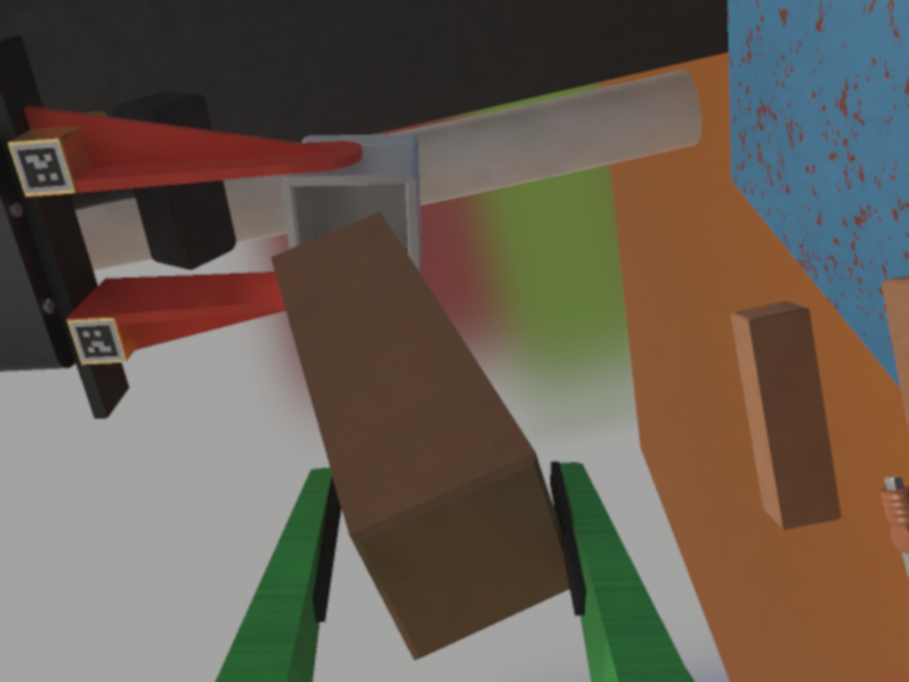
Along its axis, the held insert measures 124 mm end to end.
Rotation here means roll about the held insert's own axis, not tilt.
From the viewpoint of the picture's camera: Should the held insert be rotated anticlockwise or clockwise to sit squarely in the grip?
Clockwise

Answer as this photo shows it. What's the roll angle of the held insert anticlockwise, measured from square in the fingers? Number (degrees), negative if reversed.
16.8

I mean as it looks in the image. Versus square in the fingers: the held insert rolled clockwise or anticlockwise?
Anticlockwise

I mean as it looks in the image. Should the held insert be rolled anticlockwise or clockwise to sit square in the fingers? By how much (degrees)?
Clockwise, 16.8°
